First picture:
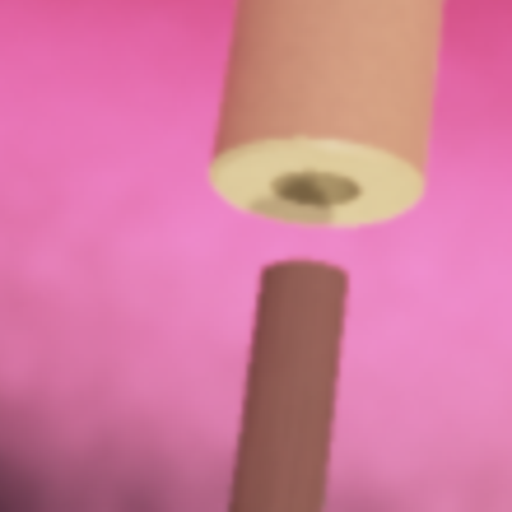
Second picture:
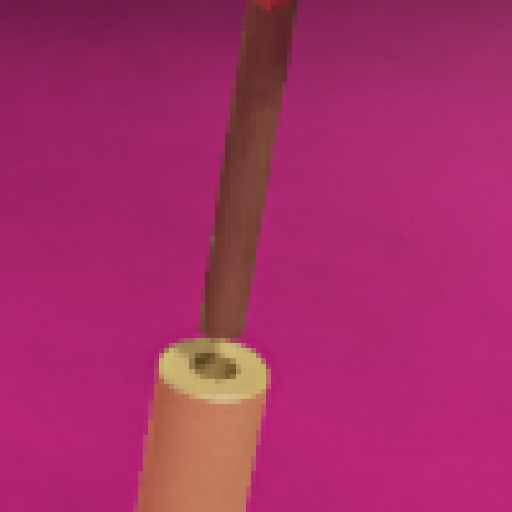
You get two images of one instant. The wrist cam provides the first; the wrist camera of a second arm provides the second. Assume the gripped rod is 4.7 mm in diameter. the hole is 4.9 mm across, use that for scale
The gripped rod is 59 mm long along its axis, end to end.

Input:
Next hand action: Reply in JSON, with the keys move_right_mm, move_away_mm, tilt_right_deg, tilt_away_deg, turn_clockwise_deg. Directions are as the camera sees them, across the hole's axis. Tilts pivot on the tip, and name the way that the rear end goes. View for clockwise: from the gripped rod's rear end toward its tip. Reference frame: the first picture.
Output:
{"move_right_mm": 0.0, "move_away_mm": 0.0, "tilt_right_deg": 0, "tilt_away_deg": 0, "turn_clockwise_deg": 0}
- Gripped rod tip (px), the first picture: (304, 275)
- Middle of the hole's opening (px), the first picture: (316, 188)
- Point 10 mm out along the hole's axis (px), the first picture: (291, 378)
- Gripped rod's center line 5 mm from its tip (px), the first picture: (293, 372)
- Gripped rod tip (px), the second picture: (220, 329)
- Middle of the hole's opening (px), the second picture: (214, 367)
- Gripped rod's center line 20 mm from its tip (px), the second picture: (248, 153)
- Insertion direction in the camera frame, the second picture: [-0.03, 0.79, 0.61]
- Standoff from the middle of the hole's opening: 5 mm
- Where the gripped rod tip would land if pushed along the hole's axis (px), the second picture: (214, 367)
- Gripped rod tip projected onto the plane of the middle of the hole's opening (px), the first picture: (316, 188)
